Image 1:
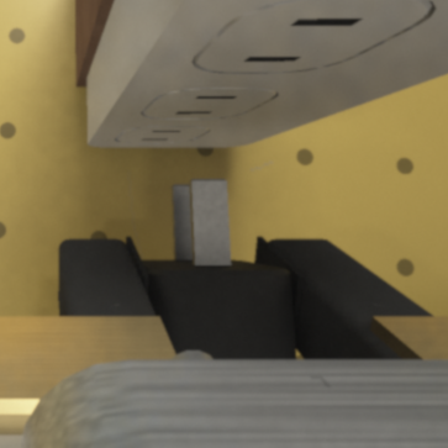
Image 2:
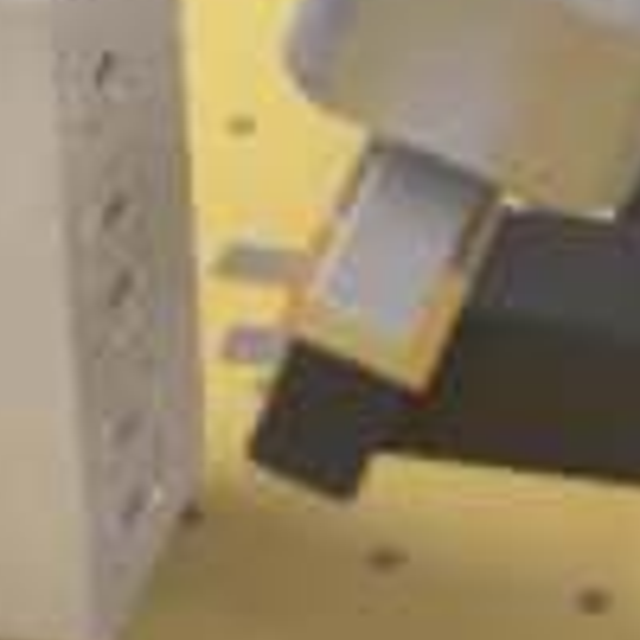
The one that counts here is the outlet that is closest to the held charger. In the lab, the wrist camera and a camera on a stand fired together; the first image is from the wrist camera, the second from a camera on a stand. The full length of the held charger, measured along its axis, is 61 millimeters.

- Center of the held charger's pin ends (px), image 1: (196, 182)
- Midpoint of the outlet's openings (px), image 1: (204, 105)
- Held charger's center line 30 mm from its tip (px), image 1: (204, 343)
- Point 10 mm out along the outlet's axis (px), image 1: (206, 159)
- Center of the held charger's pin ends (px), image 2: (221, 301)
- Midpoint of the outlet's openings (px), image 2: (116, 251)
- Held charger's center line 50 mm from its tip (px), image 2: (602, 349)
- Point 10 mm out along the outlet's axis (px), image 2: (191, 260)
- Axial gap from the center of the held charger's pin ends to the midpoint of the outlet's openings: 14 mm
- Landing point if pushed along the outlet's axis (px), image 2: (118, 287)
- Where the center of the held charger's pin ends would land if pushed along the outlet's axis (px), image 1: (193, 112)
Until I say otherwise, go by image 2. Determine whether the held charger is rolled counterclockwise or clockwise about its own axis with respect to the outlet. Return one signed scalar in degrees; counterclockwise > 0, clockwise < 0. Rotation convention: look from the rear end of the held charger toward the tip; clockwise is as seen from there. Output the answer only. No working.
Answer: 0
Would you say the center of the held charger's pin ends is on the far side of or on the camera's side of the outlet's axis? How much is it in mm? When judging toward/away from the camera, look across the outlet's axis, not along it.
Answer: Far side, 3 mm
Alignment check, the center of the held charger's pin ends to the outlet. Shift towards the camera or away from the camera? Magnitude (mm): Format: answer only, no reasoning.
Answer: Towards, 3 mm
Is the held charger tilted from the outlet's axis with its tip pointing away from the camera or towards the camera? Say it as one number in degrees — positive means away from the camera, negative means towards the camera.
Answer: 0
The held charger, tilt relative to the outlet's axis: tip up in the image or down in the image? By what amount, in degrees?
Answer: 0°
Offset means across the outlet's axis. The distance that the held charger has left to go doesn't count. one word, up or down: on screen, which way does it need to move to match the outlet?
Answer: up
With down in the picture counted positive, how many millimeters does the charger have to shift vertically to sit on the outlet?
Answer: -5 mm
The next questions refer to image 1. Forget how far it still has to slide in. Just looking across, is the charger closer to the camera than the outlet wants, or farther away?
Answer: farther away
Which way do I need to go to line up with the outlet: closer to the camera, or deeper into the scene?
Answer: Closer to the camera.
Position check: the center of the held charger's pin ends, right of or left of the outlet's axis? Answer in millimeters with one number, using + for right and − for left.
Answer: -2
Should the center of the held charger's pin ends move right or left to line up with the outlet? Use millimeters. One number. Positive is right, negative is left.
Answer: 2
